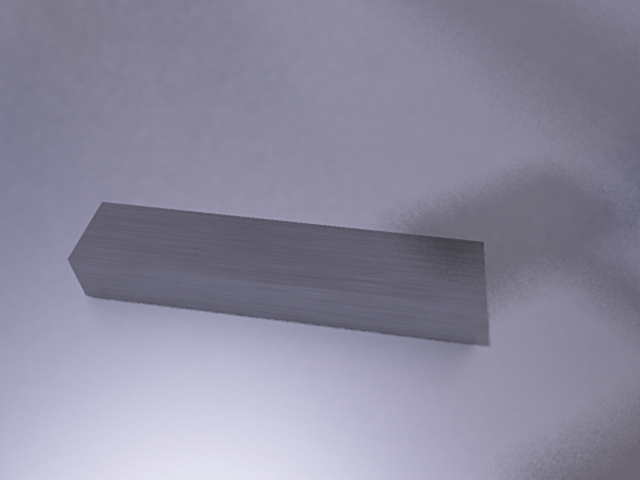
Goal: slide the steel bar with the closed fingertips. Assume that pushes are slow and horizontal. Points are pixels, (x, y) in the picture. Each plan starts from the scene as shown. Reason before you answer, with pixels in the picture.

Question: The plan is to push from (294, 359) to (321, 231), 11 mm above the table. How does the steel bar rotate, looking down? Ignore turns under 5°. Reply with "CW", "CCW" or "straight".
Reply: Center of mass: (279, 269)
Looking along the push, its line passes 11 mm right of the center of mass.
Pushing on the right turns it counterclockwise.
Answer: CCW

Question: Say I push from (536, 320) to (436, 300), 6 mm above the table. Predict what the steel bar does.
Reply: Center of mass: (279, 269)
Looking along the push, its line passes 2 mm right of the center of mass.
That leaves almost no lever to turn it.
Answer: It slides along with almost no turn.

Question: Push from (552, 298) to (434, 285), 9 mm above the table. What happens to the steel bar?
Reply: Center of mass: (279, 269)
The line of the push goes through the center of mass.
That leaves almost no lever to turn it.
Answer: It slides along with almost no turn.

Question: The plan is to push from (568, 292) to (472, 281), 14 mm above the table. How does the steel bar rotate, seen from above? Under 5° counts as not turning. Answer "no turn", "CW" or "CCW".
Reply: Center of mass: (279, 269)
The line of the push goes through the center of mass.
That leaves almost no lever to turn it.
Answer: no turn

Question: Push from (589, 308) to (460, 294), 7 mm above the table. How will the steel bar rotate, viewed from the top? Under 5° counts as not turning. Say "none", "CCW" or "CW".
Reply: Center of mass: (279, 269)
The line of the push goes through the center of mass.
That leaves almost no lever to turn it.
Answer: none
